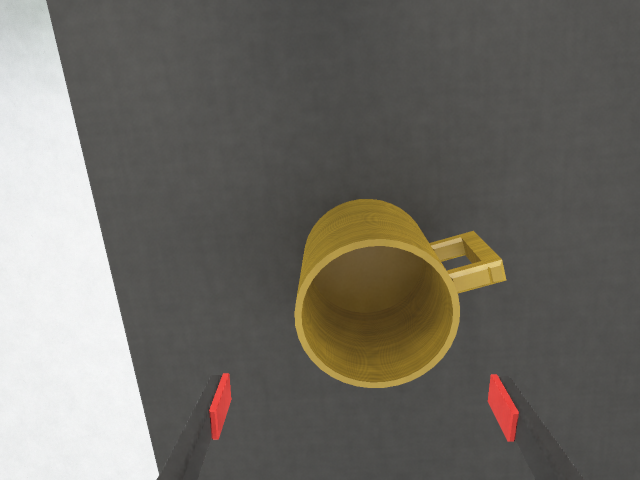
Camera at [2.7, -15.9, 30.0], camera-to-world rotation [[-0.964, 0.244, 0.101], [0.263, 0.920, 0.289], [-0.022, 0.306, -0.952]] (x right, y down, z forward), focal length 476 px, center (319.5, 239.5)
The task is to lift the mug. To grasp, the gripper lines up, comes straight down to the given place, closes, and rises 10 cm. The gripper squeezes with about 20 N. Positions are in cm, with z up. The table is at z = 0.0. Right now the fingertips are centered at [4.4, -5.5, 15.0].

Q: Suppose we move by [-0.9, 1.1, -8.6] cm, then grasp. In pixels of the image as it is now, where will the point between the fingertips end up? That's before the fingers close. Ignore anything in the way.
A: [370, 305]

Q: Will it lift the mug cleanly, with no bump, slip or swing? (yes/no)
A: yes

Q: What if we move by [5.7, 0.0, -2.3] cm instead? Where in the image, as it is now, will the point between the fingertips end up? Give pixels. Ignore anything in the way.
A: [226, 382]

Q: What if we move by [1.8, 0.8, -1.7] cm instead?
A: [319, 388]

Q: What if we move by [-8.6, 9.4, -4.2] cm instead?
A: [569, 457]

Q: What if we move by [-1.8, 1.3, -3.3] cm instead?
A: [402, 357]

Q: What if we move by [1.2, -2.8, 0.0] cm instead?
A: [307, 328]

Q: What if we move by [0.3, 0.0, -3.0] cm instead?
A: [348, 346]

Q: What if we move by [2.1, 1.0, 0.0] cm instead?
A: [310, 420]
